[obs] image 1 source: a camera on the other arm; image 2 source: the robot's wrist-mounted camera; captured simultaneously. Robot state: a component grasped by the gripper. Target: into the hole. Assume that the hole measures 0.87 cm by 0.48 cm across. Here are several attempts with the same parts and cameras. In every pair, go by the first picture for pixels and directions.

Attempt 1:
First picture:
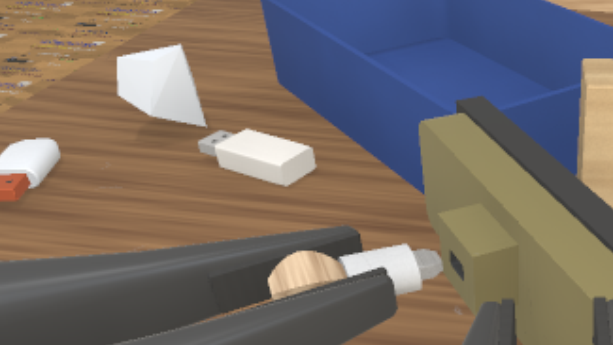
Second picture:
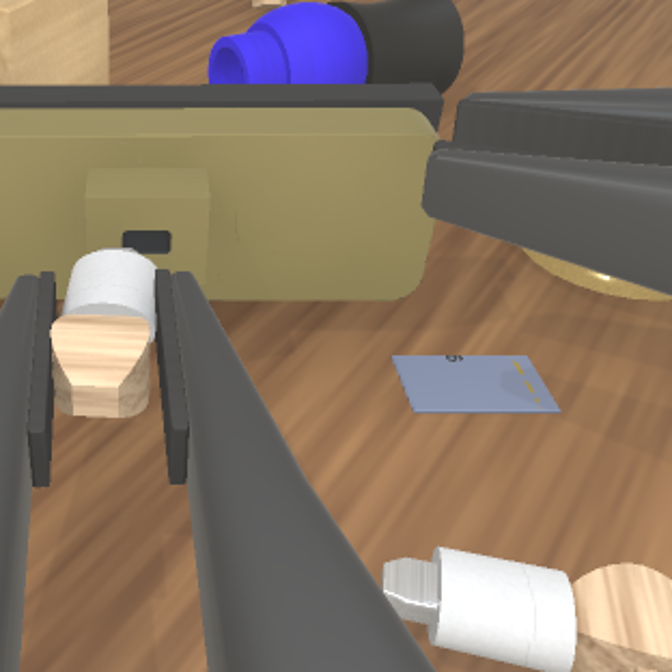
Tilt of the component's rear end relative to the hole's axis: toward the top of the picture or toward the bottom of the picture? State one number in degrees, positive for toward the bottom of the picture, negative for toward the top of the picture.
-3

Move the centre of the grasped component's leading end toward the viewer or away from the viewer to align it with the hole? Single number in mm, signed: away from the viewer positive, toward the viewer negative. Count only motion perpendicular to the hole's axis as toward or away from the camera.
-5

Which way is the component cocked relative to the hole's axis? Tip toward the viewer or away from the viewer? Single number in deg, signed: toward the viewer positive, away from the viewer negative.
2

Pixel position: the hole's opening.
[456, 265]

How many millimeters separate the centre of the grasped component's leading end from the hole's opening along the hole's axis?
3 mm

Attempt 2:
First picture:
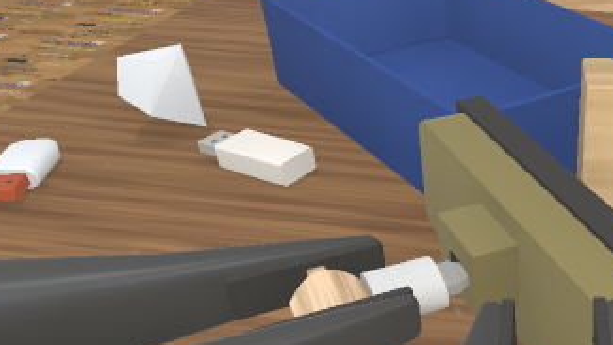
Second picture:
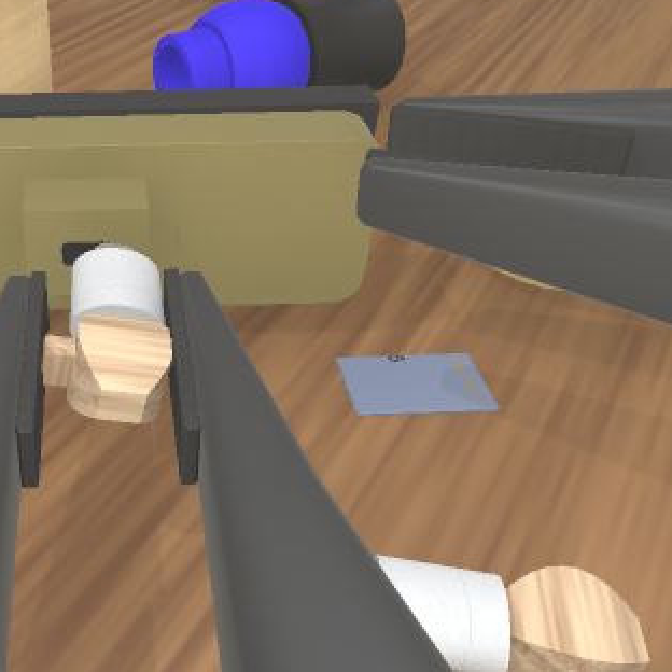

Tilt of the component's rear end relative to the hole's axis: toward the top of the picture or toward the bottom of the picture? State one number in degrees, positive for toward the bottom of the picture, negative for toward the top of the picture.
0

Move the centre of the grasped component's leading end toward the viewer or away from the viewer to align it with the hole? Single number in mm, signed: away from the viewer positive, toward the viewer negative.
4

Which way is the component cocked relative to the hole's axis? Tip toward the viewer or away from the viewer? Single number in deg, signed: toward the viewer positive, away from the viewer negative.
0

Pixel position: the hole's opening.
[456, 265]

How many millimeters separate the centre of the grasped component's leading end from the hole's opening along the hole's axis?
0 mm

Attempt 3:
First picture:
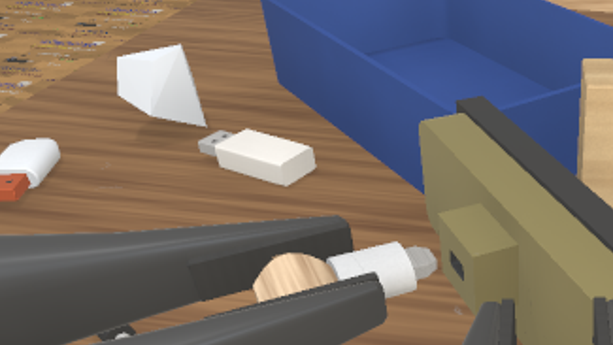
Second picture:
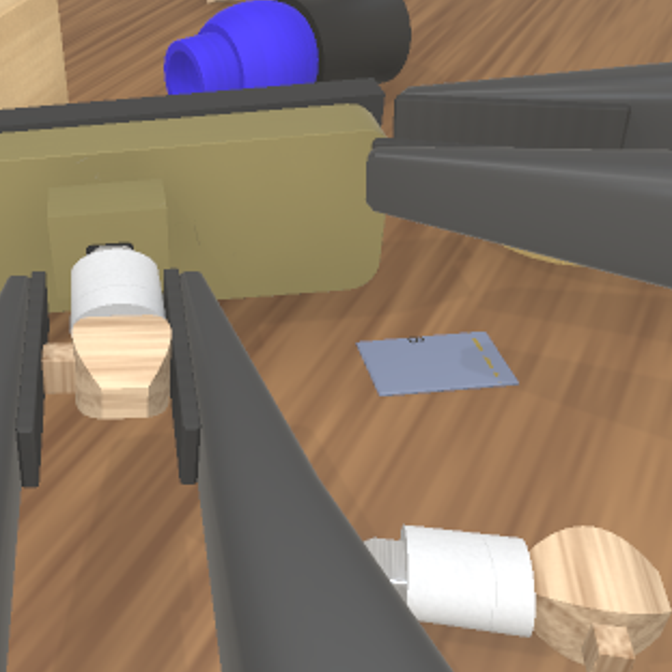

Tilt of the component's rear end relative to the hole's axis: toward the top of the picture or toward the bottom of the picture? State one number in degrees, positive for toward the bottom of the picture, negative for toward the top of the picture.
0

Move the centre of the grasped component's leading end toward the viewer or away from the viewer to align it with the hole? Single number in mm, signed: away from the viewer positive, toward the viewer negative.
3

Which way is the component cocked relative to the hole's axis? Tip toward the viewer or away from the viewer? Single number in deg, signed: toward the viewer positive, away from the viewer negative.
-1

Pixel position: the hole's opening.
[456, 265]

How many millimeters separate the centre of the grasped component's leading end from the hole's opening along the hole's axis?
6 mm

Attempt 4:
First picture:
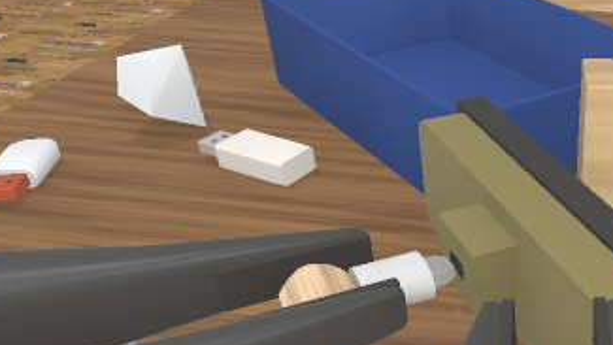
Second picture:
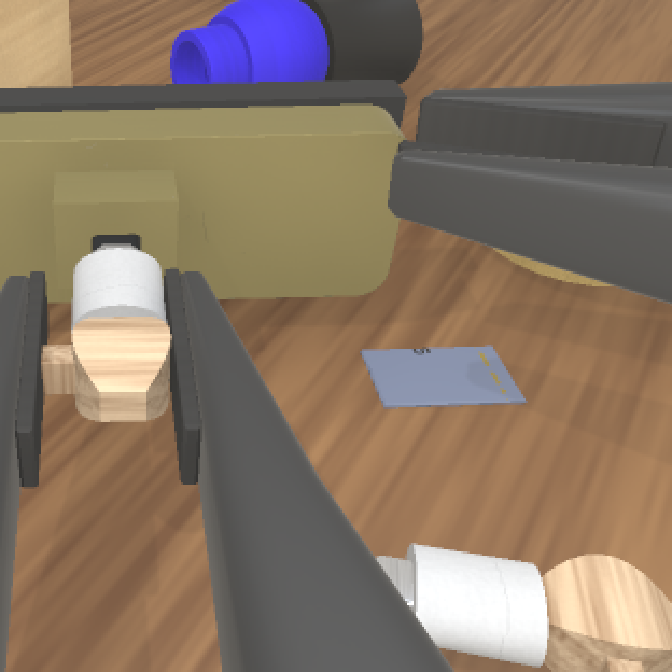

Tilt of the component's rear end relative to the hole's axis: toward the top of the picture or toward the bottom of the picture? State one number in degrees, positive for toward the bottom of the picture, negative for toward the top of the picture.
0

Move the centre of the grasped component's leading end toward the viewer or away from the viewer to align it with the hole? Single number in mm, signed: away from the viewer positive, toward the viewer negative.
0

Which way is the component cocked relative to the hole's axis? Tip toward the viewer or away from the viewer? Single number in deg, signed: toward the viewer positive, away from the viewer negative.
0

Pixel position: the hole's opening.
[456, 265]

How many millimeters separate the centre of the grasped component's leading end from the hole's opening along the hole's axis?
2 mm

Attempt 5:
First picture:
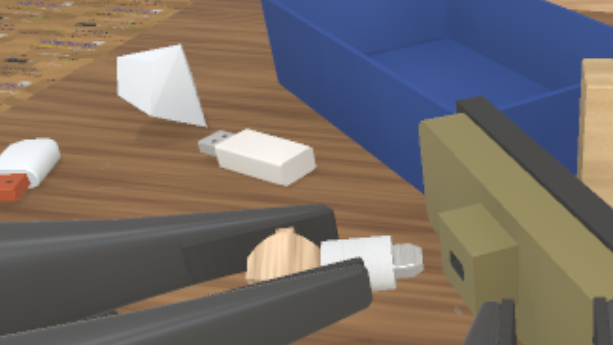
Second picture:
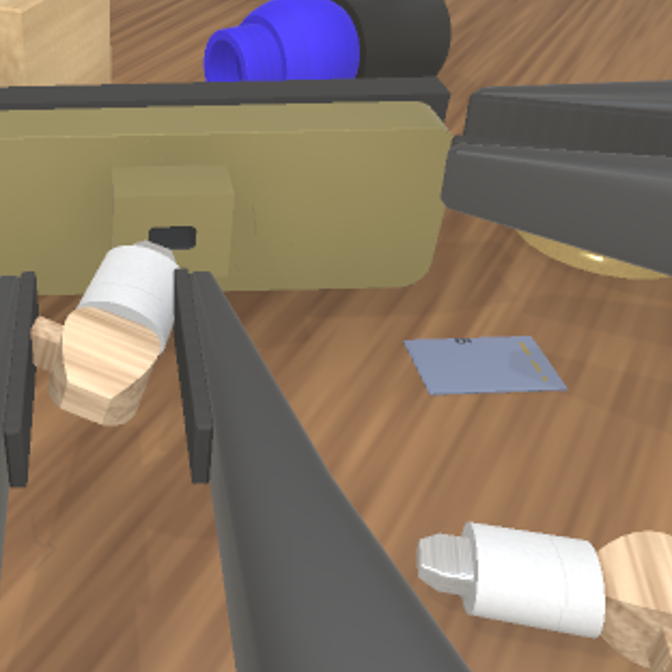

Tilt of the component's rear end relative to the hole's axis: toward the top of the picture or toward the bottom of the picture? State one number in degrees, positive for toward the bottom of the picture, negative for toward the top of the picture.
-10

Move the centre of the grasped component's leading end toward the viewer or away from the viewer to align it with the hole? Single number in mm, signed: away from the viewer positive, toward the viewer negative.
-2

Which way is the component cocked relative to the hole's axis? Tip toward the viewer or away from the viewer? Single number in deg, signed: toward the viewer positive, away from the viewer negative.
15

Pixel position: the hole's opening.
[456, 265]

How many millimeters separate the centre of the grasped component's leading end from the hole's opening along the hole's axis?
8 mm
